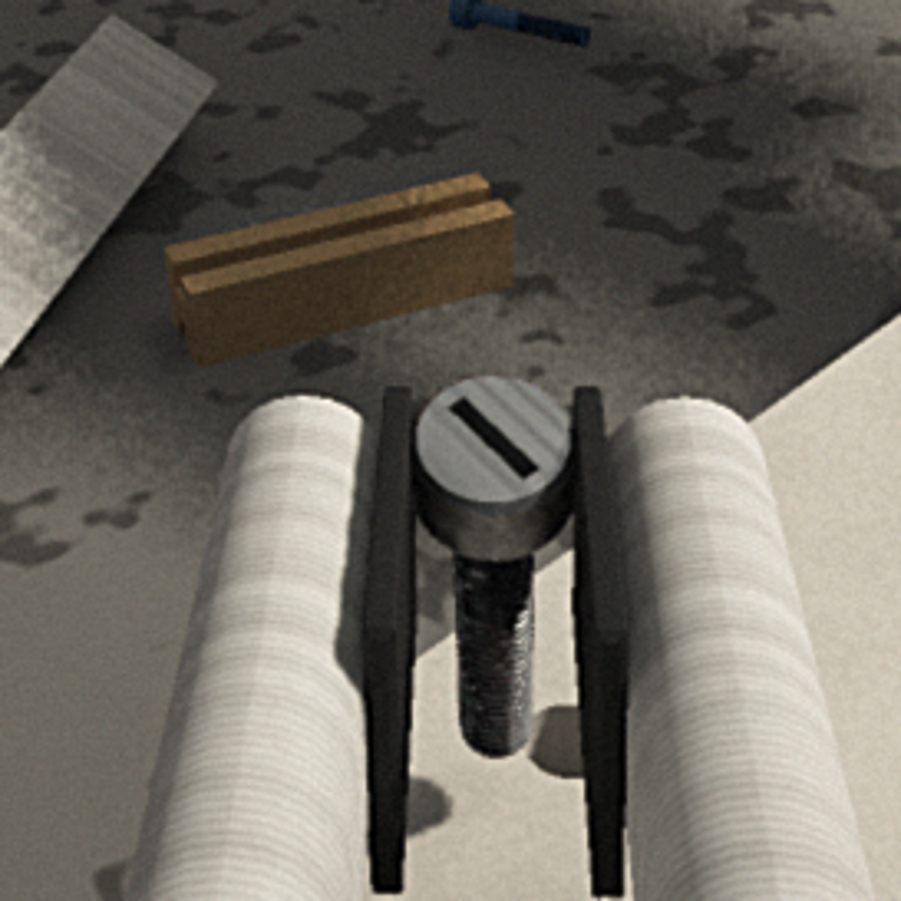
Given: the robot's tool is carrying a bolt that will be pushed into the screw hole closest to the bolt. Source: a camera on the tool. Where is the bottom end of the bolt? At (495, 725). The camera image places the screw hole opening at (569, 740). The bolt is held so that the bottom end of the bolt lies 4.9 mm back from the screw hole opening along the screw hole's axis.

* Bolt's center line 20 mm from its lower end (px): (494, 546)

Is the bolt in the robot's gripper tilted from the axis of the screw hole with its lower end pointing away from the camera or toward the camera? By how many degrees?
14 deg away
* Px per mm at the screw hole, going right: 14.7

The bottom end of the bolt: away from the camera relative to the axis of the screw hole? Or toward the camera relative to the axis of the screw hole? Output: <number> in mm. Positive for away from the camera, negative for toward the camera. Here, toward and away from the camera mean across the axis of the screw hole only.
-3

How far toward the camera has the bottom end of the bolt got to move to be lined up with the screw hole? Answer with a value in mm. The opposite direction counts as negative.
-3
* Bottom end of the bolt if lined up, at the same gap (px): (569, 687)
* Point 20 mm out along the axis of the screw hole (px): (571, 510)

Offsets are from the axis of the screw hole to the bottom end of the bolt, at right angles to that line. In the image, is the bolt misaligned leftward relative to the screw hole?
Yes

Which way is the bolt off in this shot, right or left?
It's off to the left.
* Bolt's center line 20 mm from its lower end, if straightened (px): (493, 484)
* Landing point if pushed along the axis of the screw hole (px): (496, 778)
